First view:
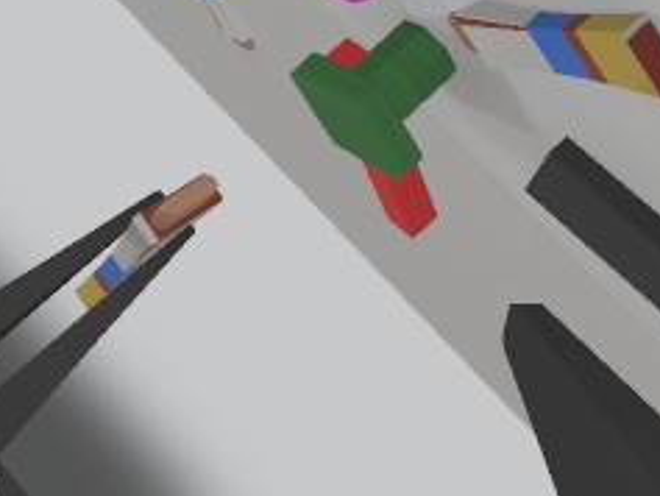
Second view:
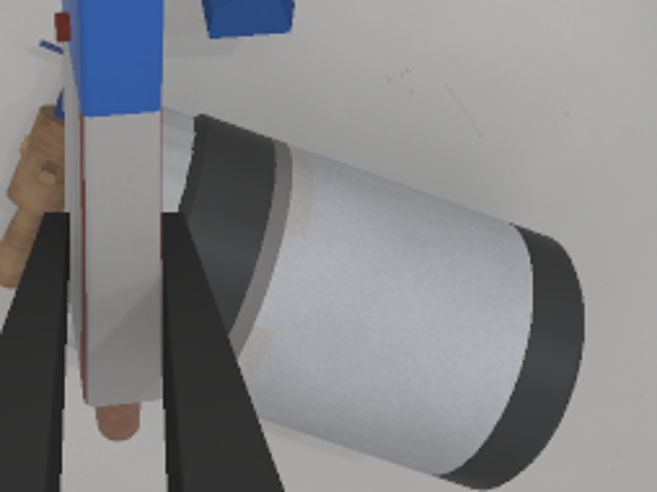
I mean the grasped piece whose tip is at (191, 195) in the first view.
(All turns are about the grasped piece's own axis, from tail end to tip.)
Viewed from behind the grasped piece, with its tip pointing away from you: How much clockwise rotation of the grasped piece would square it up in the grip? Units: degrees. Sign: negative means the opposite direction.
8
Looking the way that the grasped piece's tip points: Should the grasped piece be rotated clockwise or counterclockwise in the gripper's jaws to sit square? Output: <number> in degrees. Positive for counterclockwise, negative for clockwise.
-8
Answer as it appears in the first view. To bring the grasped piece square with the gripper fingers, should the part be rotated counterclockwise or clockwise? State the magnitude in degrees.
8° counterclockwise
